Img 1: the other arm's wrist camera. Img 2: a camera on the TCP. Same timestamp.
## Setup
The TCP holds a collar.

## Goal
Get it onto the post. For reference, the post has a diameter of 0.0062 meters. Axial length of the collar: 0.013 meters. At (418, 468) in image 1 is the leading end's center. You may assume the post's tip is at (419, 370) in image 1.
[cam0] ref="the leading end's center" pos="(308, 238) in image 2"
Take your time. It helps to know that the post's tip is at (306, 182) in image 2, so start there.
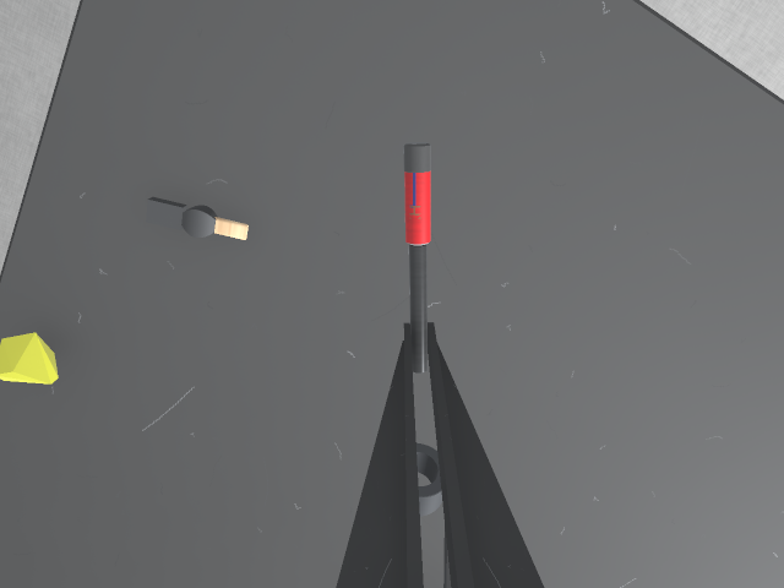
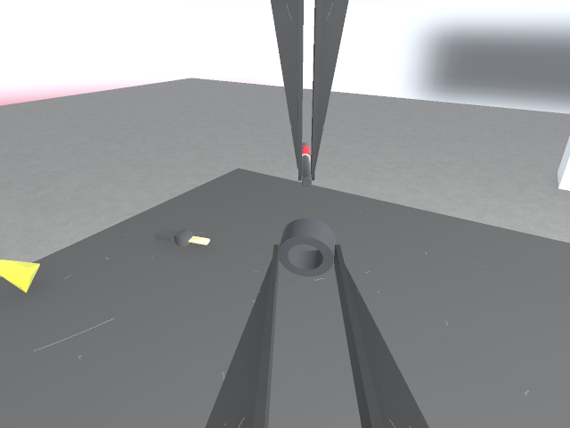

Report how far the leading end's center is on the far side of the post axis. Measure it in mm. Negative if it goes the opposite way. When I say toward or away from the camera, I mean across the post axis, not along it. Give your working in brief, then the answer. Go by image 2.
Image 2: leading end at (308, 238), post at (306, 182)
Image 1: leading end at (418, 468), post at (419, 370)
Let g be the gap along the axis, d the offset away from image 2's camera, and s the offset to the right in image 2
s ≈ -1.3 mm
In image 2 it looks 28.2 mm out along the axis: 0.35 g + 0.94 d + 0.01 s = 28.2
In image 1 it looks 40.5 mm out along the axis: 0.87 g - 0.49 d + 0.02 s = 40.5
Solving: g = 52.5 mm, d = 10.5 mm
Answer: 10.5
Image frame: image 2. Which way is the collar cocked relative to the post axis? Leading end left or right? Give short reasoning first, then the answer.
Leading end at (308, 238)
10 mm back along its center line: (306, 252)
If it were straight, that would be at (309, 248)
The difference has a component of 3.6 px left
At about 2.08 px/mm, that's 3.6 / 2.08 = 1.7 mm
Its rear end leans asin(1.7 / 10) = 10° that way, so its leading end points right
Answer: right
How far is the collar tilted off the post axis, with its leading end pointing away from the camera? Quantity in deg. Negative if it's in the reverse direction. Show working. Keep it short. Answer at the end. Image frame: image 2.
If it were straight, the collar would be seen about 29° from end-on
It's seen about 43° from end-on
Its rear end leans 43 - 29 = 14° farther from the camera, so its leading end points closer to the camera
Answer: -14
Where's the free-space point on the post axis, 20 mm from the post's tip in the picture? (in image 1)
(419, 417)
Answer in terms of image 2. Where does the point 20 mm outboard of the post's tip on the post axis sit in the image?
(307, 194)
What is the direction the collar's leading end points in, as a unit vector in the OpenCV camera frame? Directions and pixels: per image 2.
[0.17, -0.62, 0.76]
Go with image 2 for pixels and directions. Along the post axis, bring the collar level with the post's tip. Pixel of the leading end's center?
(305, 198)
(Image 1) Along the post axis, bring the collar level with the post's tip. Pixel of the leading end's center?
(416, 356)
